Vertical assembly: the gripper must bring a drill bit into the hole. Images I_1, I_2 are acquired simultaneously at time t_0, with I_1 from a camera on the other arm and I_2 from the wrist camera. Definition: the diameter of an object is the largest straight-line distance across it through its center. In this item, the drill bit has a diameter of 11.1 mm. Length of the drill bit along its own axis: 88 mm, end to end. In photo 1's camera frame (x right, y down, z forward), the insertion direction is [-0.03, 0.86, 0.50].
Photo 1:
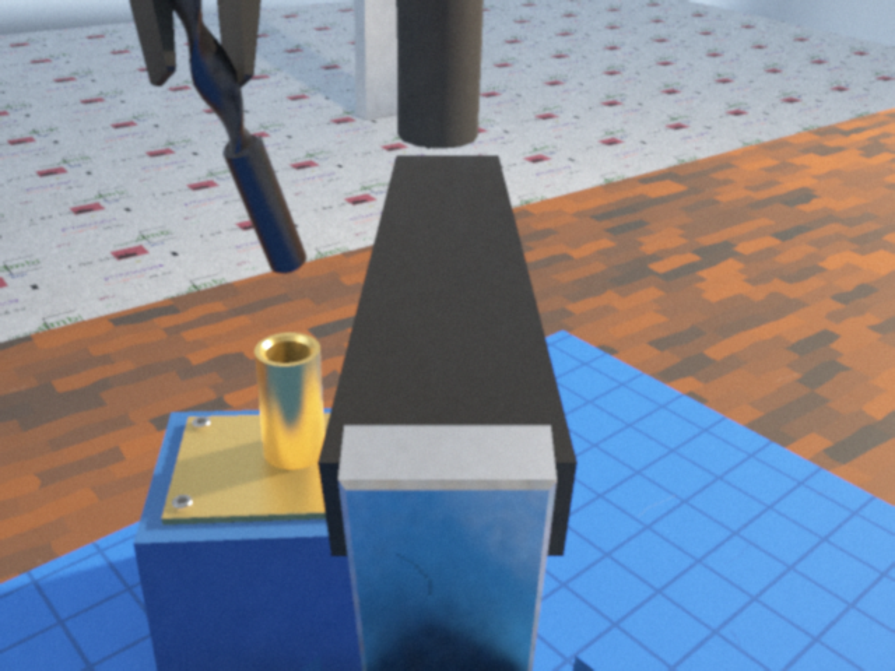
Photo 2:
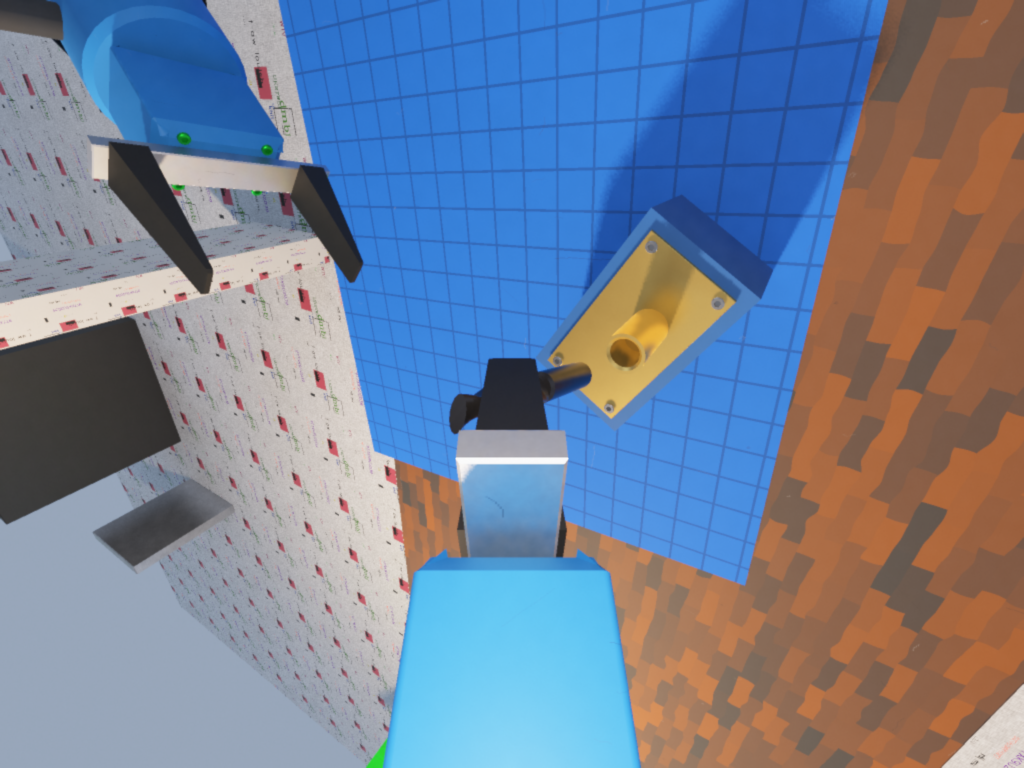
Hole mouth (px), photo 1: [287, 348]
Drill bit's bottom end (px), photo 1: [289, 264]
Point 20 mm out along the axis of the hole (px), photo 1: [283, 291]
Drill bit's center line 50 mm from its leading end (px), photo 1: [226, 107]
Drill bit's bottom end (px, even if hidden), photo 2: [579, 374]
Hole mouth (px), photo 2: [623, 354]
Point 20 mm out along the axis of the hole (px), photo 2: [608, 370]
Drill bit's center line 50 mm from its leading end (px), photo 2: [525, 392]
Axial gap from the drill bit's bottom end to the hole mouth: 32.7 mm
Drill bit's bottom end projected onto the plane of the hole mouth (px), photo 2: [608, 347]
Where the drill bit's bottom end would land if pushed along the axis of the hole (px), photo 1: [295, 361]

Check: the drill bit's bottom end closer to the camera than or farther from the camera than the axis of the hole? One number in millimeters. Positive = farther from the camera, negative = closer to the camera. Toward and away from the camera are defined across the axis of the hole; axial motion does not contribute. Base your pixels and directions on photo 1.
-7.7

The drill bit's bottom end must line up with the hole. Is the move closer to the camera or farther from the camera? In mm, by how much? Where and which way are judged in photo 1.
Farther, 7.7 mm

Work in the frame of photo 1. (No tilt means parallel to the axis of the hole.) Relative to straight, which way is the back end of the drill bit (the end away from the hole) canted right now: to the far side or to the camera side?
Camera side

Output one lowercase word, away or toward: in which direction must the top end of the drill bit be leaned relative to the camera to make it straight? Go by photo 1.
away

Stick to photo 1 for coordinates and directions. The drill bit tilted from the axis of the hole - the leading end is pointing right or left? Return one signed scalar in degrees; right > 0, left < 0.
15

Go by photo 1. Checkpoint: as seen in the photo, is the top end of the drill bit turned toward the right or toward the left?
left
